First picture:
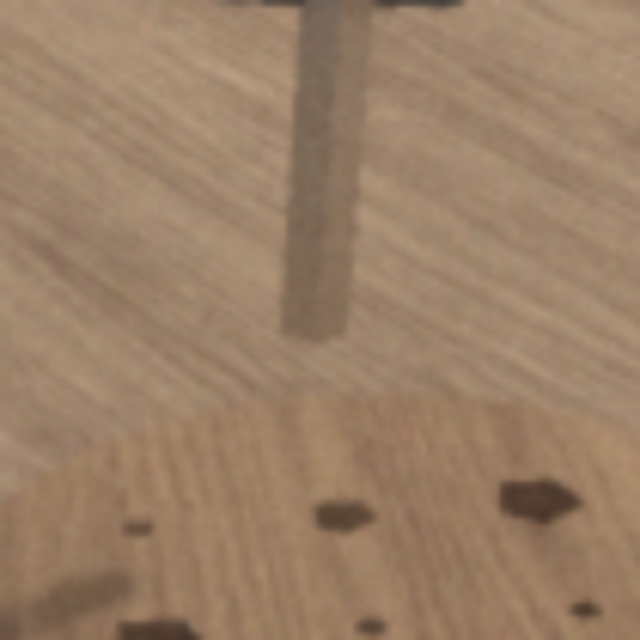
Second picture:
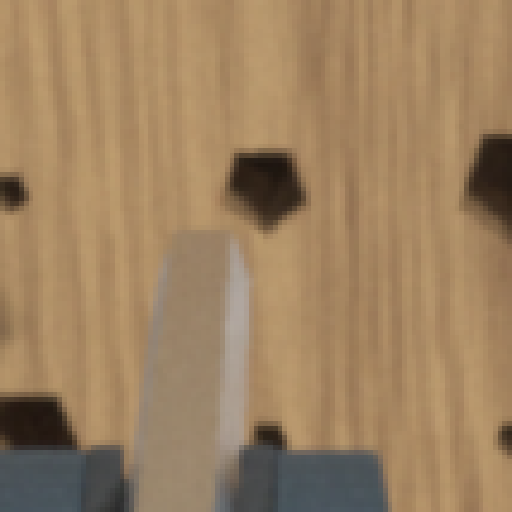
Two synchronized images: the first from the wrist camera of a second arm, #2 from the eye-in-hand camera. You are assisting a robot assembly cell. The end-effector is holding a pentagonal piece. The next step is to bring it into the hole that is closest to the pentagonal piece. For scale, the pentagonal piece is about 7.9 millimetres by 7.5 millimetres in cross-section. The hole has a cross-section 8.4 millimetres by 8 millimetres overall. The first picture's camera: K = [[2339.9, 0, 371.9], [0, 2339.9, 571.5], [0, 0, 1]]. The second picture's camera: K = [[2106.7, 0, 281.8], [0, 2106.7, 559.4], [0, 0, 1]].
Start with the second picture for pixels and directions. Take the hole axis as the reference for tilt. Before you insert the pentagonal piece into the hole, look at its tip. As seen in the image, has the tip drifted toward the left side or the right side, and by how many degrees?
The left side, 3 degrees
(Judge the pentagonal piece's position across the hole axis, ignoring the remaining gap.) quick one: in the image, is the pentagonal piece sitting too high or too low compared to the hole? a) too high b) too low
b
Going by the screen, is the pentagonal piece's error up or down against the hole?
The error is down on the screen.
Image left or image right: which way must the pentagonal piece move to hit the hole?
Image right
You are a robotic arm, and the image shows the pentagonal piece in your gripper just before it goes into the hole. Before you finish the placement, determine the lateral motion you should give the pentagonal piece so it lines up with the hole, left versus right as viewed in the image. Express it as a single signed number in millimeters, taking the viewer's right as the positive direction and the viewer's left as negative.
+3 mm
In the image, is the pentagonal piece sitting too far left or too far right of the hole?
Left
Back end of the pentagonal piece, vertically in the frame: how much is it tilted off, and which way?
6°, down
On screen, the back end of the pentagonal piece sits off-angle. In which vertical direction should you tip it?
Up
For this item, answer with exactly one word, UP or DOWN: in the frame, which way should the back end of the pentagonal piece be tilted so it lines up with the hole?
UP
